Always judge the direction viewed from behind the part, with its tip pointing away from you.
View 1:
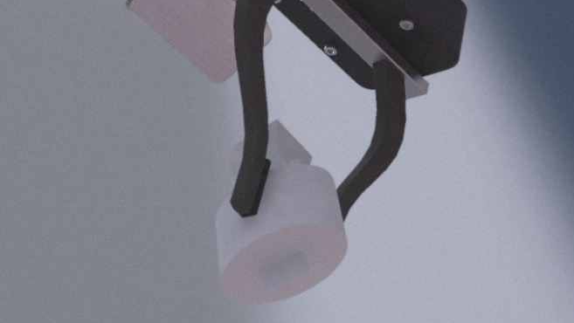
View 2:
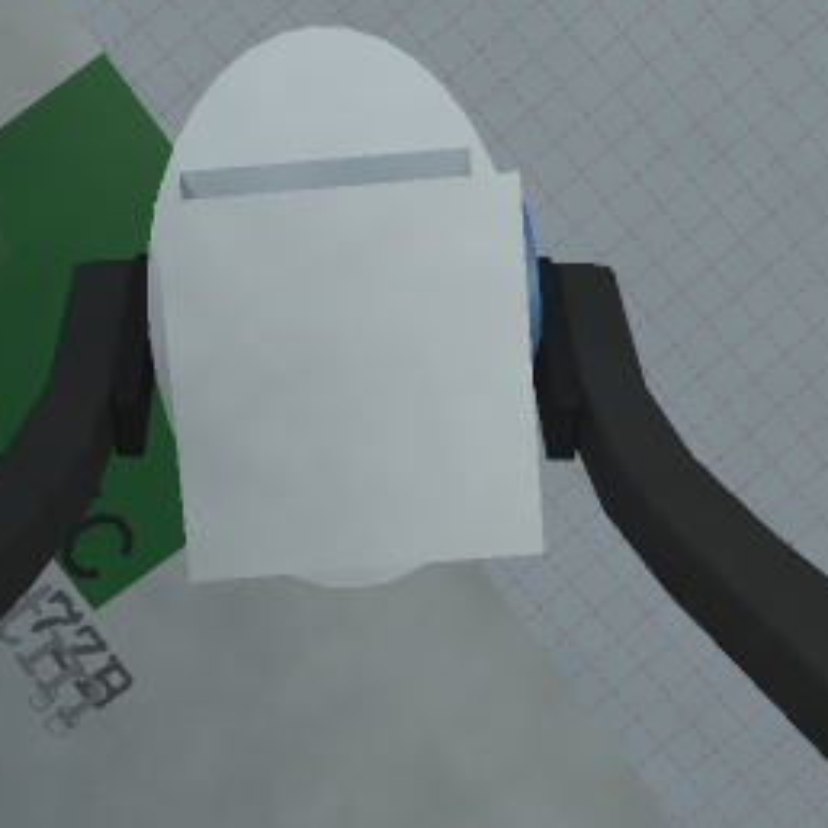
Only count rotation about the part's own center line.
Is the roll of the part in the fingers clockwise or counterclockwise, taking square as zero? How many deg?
counterclockwise, 5 degrees
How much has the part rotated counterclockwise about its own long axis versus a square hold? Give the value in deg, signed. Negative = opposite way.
+5
